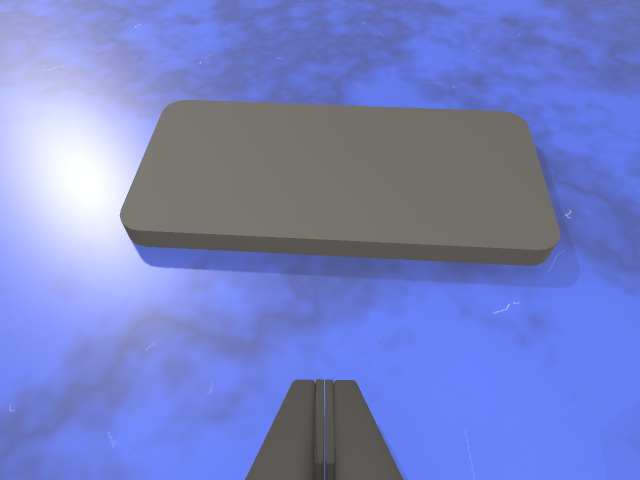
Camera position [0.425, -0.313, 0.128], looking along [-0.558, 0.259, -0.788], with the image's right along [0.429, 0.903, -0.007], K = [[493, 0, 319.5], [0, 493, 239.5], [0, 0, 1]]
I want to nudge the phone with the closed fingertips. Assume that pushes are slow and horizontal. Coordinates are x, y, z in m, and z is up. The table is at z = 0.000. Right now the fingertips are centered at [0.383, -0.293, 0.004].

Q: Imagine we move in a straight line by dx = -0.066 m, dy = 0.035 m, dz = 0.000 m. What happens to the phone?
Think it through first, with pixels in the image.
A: The push goes from [324, 395] to [333, 185].
In the image, it goes mostly up.
The center of mass is at [338, 173].
The push's line passes through the center of mass.
Pushing up, through the center of mass, slides it with almost no turn.
Answer: It slides along with almost no turn.
